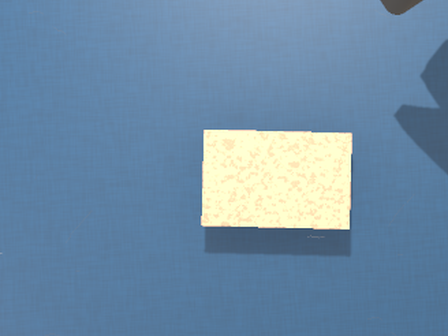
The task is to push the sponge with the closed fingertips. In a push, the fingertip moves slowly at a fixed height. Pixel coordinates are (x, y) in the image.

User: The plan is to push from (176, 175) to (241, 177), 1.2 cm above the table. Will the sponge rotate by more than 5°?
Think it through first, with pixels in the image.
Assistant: In the image, it goes mostly right.
The center of mass is at (277, 178).
The push's line passes through the center of mass.
Pushing right, through the center of mass, slides it with almost no turn.
Answer: No
